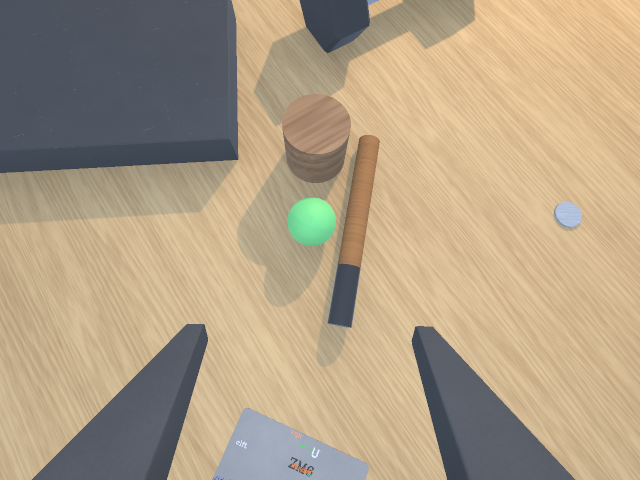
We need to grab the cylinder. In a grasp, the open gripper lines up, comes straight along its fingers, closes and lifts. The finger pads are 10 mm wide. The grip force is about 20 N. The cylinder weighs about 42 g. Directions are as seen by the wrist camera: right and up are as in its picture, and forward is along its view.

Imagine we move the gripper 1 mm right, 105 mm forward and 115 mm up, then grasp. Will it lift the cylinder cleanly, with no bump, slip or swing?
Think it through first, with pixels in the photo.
Open fingertips: [259, 118] and [373, 120]
Their height above the table: 41 mm
Way in: clear.
The fingers overlap it by 10 mm from their tips.
Width at the pads: 45 mm
Once gripped, the pads press on it head-on.
Weight: about 42 g
Center of mass: [316, 141]
The pads can hold that.
Answer: Yes.
